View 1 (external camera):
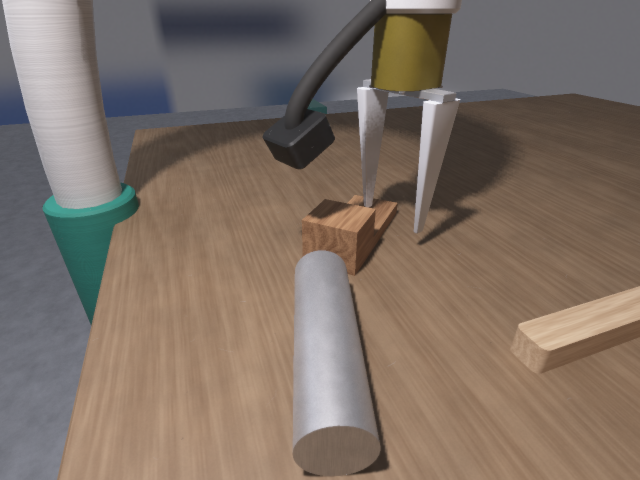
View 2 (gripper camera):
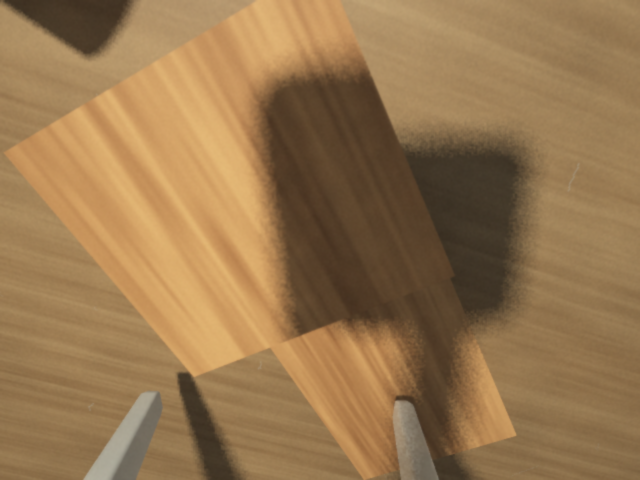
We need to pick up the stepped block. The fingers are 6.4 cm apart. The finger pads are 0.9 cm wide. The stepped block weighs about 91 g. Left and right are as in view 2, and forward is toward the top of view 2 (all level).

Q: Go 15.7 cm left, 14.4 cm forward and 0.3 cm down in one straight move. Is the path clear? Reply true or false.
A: false
